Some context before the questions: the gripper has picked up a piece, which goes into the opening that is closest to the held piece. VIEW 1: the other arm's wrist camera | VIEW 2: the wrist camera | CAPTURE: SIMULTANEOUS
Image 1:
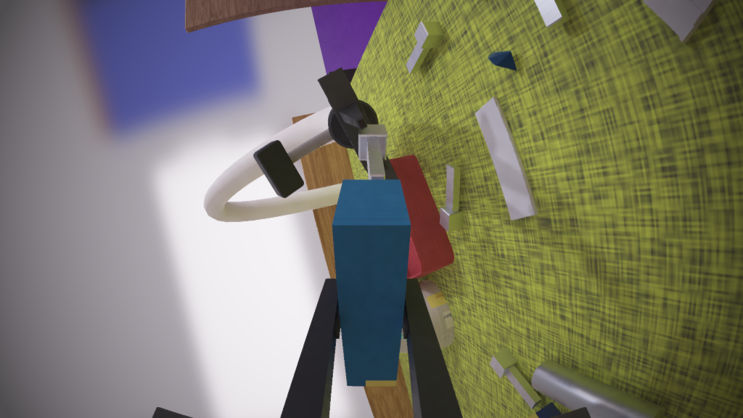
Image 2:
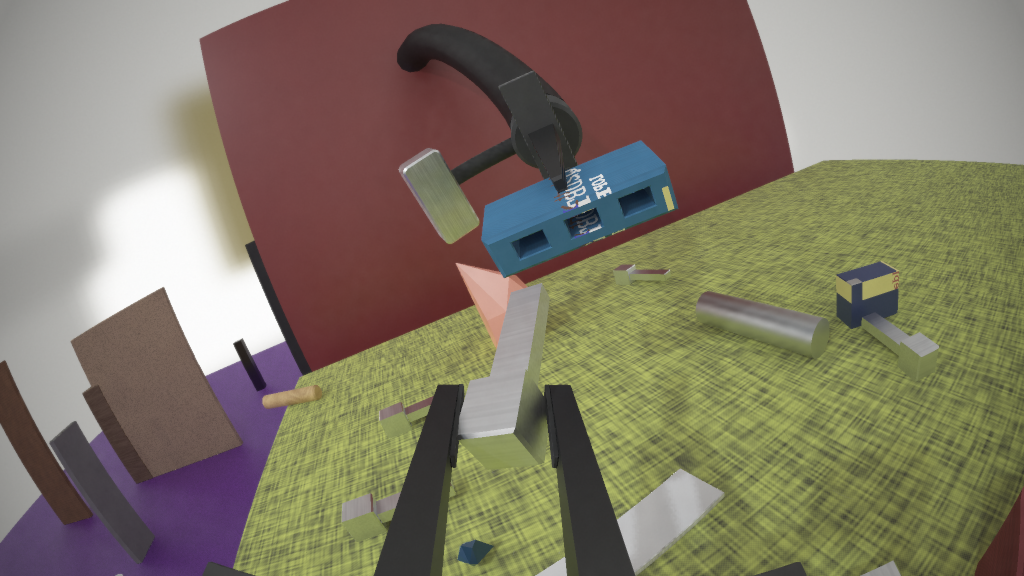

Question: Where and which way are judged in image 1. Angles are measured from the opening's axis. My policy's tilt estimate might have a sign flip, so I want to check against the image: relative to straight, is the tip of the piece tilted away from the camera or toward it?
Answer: The tip is tilted away from the camera.
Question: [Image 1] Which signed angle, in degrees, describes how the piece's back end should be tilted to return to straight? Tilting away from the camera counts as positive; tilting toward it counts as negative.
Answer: +9.2°
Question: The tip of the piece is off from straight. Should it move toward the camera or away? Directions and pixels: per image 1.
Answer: toward
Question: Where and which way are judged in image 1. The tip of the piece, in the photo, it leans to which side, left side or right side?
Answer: right
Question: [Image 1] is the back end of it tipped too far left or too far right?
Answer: left
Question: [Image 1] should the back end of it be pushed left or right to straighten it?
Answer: right
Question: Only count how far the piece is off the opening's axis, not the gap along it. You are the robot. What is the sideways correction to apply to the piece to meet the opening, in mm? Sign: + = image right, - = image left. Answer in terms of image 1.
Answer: -3.9 mm
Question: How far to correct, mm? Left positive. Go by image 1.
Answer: 3.9 mm
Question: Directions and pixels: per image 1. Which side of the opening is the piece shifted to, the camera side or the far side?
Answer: The camera side, 3.5 mm.
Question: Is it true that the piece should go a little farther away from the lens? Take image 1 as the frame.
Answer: Yes
